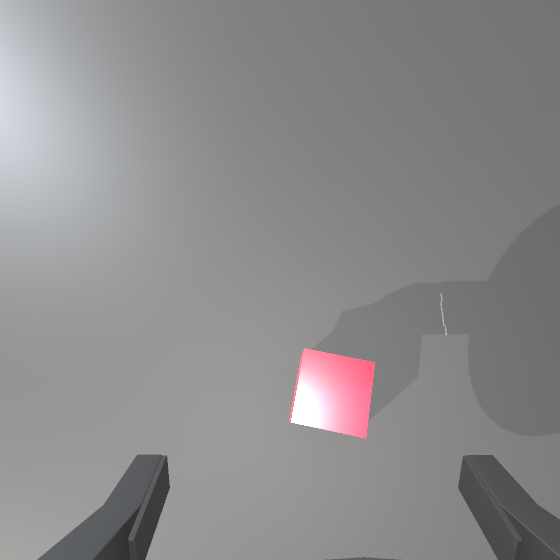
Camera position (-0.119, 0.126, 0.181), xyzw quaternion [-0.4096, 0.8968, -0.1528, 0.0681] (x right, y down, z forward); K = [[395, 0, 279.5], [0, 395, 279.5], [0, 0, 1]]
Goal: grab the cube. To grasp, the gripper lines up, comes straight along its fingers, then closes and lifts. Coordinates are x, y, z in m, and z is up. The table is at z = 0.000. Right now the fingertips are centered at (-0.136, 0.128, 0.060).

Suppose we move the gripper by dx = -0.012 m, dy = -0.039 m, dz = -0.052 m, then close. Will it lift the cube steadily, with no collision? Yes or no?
No
